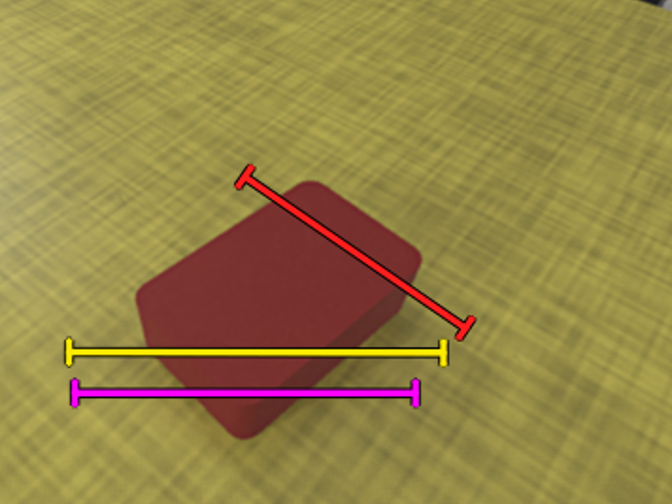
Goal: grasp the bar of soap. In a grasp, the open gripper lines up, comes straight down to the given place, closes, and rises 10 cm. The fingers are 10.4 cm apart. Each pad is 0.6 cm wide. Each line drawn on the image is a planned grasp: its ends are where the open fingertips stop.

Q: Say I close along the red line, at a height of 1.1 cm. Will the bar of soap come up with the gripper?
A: Yes.
